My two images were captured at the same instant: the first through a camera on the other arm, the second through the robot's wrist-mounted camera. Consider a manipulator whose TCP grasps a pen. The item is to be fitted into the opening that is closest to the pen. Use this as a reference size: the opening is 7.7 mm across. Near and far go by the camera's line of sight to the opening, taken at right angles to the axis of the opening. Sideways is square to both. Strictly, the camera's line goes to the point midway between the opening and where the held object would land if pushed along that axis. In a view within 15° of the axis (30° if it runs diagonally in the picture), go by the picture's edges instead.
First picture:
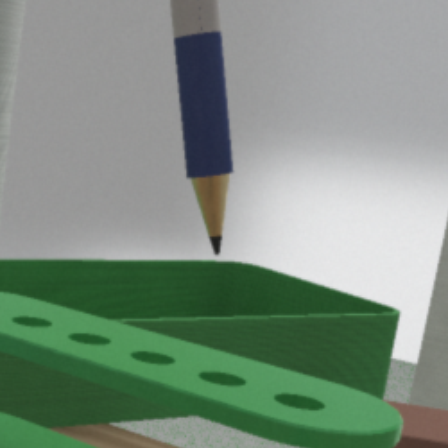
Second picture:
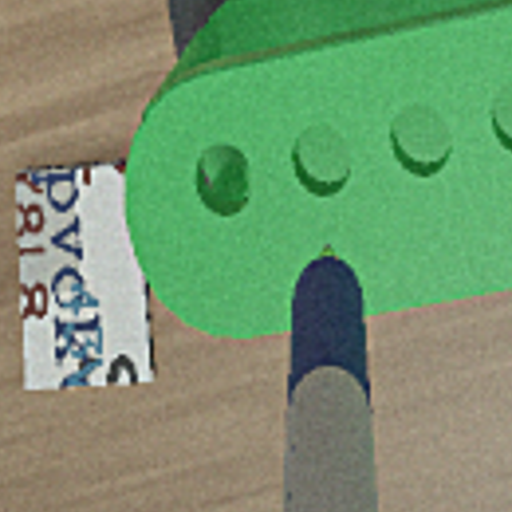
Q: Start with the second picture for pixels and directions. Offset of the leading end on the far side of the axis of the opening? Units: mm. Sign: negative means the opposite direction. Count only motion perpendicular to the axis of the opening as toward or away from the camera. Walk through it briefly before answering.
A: The second picture: leading end at (327, 248), opening at (321, 159)
The first picture: leading end at (217, 255), opening at (222, 378)
Let g be the gap along the axis, d the offset away from the second picture's camera, and s the offset to the right in the second picture
s ≈ 3.9 mm
In the second picture it looks 6.4 mm out along the axis: 0.44 g + 0.9 d - 0.02 s = 6.4
In the first picture it looks 19.4 mm out along the axis: 0.96 g + 0.12 d + 0.23 s = 19.4
Solving: g = 19.6 mm, d = -2.4 mm
=> -2.4

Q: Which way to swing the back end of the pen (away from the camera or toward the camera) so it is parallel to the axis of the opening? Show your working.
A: Leading end at (327, 248)
30 mm back along its center line: (328, 396)
If it were straight, that would be at (263, 458)
The difference has a component of 84.8 px toward the camera
At about 13.82 px/mm, that's 84.8 / 13.82 = 6.1 mm
Its back end leans asin(6.1 / 30) = 12° that way, so its leading end points away from the camera
=> Away

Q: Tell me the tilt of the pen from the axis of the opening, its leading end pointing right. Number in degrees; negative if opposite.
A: -7

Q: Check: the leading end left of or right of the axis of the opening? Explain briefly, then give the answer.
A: Leading end at (327, 248), opening at (321, 159)
Gap along the axis ≈ 19.5 mm
Pushed straight in, it lands at (355, 156)
Its miss has a component of 32.2 px right
Scale that way ≈ 8.33 px/mm
Offset = 32.2 / 8.33 = 3.9 mm
=> Right
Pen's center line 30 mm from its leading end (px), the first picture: (200, 64)
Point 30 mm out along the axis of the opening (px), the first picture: (252, 194)
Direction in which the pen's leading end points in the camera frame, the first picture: [0.13, 0.98, 0.17]
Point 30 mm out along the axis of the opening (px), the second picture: (266, 313)
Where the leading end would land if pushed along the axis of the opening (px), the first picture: (199, 371)

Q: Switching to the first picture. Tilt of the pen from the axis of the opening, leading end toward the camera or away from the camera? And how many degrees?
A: Toward, 1 degree
